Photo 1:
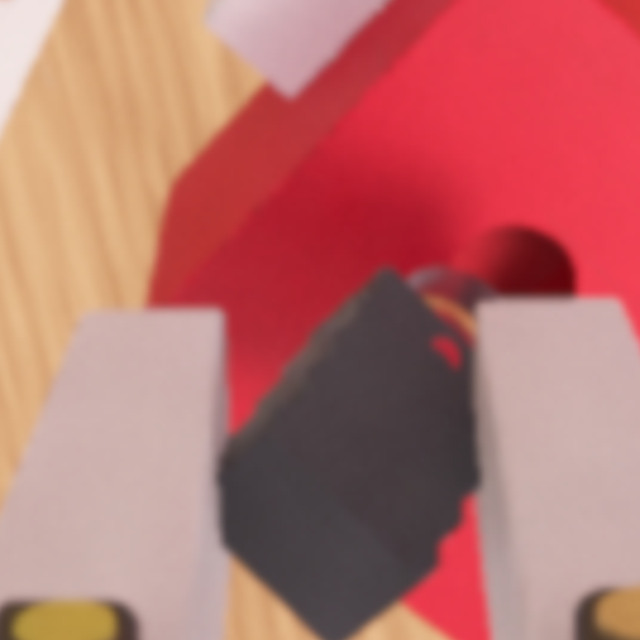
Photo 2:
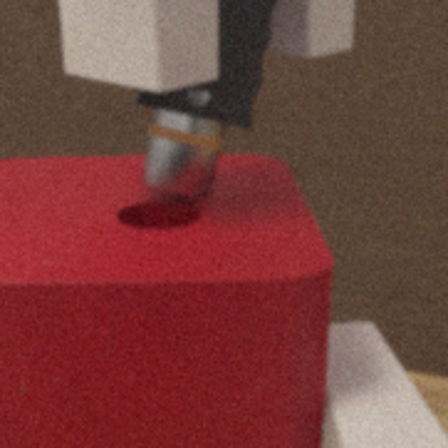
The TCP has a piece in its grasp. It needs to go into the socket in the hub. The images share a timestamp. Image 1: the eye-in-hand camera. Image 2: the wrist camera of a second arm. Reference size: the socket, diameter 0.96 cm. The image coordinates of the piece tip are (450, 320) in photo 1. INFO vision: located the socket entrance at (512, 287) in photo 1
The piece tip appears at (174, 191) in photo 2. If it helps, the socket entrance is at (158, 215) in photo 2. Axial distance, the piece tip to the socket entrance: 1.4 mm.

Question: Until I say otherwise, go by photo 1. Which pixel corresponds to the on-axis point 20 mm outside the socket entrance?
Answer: (538, 414)
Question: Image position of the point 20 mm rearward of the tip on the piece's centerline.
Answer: (366, 447)
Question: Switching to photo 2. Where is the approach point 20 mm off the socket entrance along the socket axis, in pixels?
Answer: (156, 38)
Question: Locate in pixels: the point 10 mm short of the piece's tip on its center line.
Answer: (193, 106)
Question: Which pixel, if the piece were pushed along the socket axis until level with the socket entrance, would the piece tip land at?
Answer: (174, 202)
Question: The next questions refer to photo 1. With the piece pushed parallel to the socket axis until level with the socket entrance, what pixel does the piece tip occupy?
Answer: (449, 312)
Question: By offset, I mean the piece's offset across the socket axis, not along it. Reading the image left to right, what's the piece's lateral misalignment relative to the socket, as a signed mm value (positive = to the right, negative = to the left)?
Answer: -4.7 mm
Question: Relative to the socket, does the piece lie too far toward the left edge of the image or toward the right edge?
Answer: It lies too far toward the left edge.
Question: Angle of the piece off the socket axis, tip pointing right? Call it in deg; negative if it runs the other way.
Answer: 18
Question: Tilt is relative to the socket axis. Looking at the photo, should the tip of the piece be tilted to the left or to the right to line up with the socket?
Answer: To the left.
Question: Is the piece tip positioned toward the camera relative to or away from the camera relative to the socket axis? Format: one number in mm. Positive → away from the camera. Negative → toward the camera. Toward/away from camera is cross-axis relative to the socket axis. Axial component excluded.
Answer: 1.1
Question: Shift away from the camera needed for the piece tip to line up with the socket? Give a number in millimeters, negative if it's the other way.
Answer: -1.1
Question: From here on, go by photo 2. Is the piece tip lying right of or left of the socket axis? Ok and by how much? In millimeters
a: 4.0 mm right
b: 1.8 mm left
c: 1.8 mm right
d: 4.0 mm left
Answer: c
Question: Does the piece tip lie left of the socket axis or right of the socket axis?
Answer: Right
